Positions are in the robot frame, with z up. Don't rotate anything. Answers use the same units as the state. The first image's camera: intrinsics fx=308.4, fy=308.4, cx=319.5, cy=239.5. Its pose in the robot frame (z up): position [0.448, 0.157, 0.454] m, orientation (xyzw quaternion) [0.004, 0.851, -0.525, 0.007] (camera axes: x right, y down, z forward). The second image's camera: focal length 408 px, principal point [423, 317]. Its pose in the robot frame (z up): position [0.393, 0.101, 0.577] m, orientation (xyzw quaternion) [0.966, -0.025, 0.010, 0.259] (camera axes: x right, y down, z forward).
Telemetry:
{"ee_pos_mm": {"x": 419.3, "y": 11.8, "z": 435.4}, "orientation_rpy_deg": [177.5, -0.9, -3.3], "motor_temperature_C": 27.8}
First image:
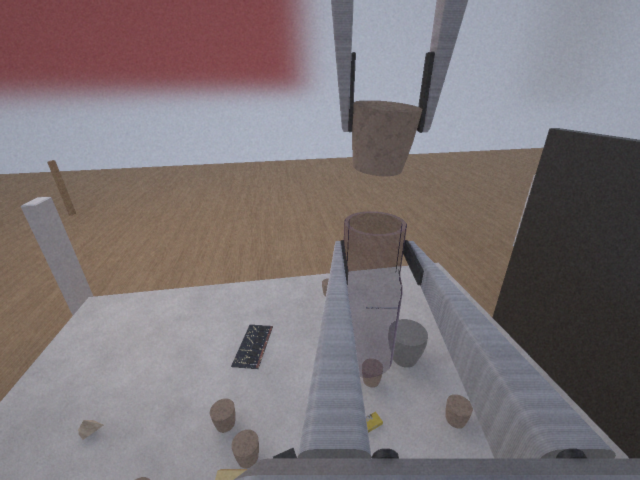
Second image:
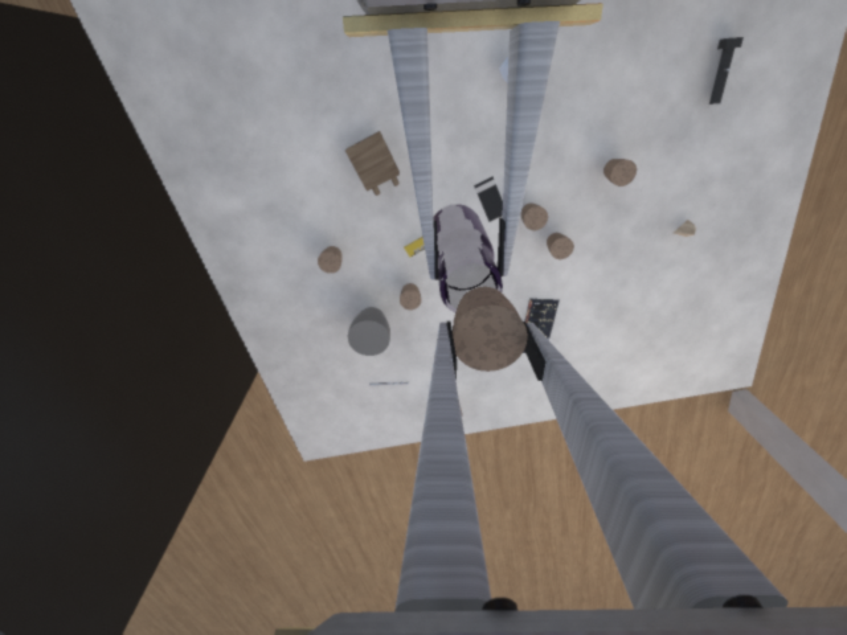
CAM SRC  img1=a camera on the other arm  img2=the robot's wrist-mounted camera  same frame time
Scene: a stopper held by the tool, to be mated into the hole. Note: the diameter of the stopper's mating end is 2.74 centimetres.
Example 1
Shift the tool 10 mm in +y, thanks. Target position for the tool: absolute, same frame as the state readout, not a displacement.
{"x": 419.3, "y": 21.8, "z": 435.4}
